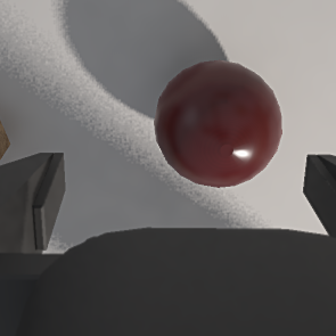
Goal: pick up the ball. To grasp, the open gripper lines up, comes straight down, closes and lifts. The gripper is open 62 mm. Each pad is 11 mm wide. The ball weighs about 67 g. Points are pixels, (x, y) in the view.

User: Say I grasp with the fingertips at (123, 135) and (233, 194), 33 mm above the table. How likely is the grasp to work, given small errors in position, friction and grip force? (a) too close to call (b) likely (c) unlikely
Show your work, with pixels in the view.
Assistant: Way in: clear.
The fingers overlap it by 18 mm from their tips.
They meet a corner or a slope.
That's too steep for friction to hold.
Answer: c
